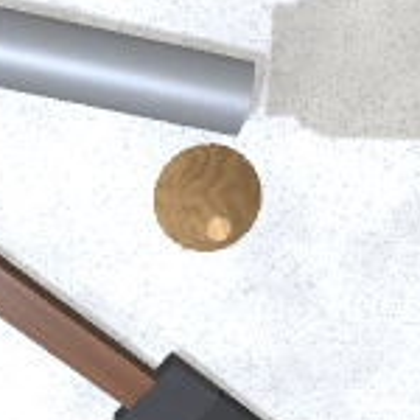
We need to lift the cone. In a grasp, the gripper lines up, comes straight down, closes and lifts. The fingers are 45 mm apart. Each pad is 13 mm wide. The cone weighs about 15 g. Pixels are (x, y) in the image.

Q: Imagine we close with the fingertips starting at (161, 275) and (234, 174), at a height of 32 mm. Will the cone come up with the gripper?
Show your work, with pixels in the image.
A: Way in: clear.
The fingers overlap it by 10 mm from their tips.
Width at the pads: 16 mm
Once gripped, the pads press on it about 25° from head-on.
Weight: about 15 g
Center of mass: (210, 207), 3 mm horizontally from the middle of where it's gripped
The pads can hold that.
Answer: Yes.
